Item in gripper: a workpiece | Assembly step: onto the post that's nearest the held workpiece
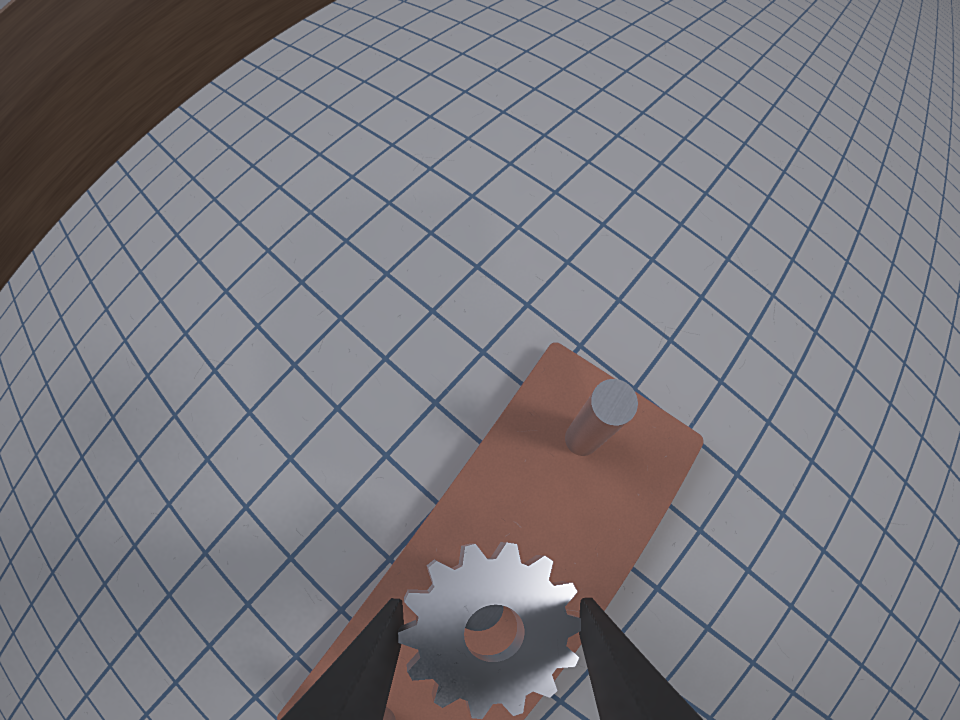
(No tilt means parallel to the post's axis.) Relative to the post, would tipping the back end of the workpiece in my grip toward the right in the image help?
No
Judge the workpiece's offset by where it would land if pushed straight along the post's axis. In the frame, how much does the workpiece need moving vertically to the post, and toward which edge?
5 mm, toward the top edge
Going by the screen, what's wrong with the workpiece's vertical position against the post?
It's low
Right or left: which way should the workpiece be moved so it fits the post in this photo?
left
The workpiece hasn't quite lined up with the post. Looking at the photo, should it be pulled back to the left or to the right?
It should be pulled back to the left.
